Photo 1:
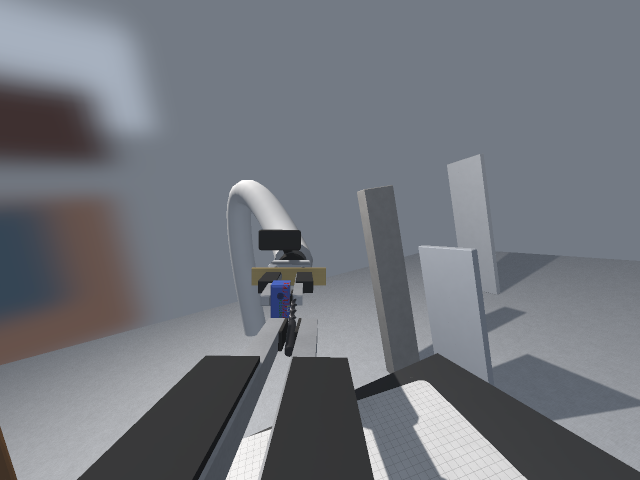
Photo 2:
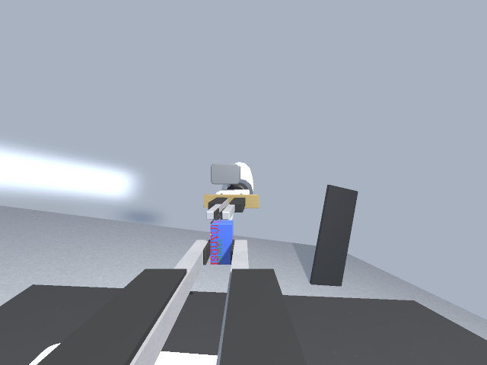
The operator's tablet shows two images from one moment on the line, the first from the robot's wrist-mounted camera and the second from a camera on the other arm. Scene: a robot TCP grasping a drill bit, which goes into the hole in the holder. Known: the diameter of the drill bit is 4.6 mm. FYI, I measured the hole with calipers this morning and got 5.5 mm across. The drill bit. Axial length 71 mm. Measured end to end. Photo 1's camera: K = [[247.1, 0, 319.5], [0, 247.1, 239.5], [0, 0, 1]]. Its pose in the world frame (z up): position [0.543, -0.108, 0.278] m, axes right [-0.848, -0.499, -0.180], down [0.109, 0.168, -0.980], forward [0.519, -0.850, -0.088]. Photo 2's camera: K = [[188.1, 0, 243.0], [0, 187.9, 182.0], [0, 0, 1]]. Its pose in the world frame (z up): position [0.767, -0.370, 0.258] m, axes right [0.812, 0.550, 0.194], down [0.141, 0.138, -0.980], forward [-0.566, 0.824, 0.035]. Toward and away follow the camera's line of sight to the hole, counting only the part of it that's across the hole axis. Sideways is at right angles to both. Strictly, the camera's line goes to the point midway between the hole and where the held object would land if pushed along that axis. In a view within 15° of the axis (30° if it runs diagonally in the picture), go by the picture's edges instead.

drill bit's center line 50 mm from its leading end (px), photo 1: (291, 331)

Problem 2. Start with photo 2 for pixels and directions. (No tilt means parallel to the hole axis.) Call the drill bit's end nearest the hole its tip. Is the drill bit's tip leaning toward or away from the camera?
It's leaning toward the camera.

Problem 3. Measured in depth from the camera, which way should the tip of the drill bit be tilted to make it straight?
Away from the camera

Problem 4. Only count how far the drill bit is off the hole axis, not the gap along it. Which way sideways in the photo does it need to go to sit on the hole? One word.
right

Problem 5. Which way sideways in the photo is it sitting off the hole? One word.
left
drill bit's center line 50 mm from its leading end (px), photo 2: (219, 215)
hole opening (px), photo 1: (280, 296)
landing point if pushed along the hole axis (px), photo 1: (295, 294)
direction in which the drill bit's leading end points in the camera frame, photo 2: [0.01, -0.03, -1.00]
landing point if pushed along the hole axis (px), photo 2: (208, 229)
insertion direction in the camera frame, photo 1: [-0.06, -0.04, 1.00]
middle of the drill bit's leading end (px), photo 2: (212, 224)
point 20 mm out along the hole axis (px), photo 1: (277, 303)
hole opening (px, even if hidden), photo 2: (223, 230)
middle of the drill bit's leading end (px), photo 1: (294, 301)

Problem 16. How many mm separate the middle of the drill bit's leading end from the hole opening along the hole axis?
Hard to tell at this size: probably 8 to 24 mm. A closer look would settle it.

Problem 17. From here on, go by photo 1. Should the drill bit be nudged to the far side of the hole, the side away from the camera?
Yes

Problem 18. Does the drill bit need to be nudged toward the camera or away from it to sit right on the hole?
Away from it
